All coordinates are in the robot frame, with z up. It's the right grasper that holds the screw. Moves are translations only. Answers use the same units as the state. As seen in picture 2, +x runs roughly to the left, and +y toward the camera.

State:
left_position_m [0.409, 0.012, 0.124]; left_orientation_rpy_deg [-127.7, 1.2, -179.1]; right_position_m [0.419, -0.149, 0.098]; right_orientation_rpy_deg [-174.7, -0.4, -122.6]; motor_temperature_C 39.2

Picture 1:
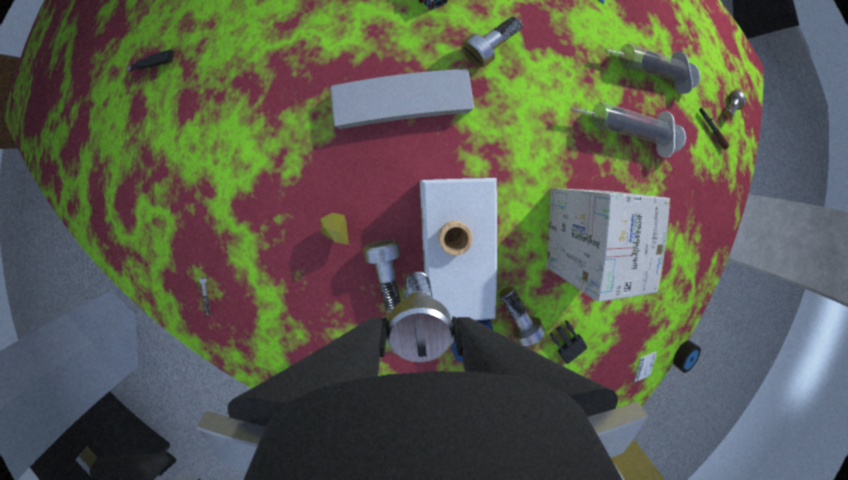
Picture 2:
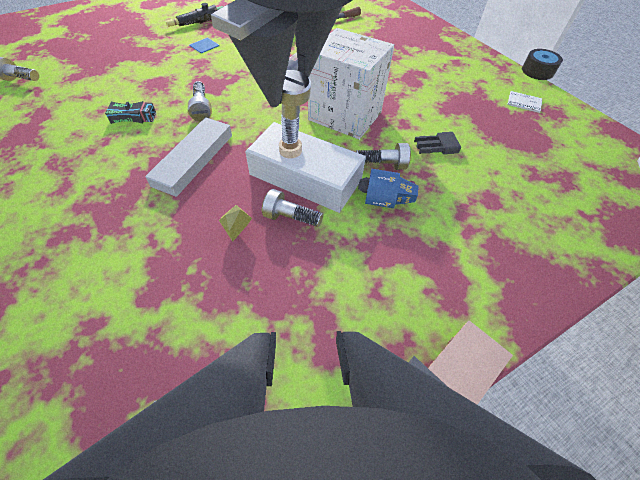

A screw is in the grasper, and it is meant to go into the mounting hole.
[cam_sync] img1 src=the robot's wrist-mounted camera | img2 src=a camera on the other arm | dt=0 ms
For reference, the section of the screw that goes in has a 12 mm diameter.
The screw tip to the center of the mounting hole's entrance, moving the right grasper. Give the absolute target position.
[0.420, -0.176, 0.071]
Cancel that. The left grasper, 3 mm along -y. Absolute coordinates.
[0.409, 0.009, 0.124]
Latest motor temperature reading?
39.2 C
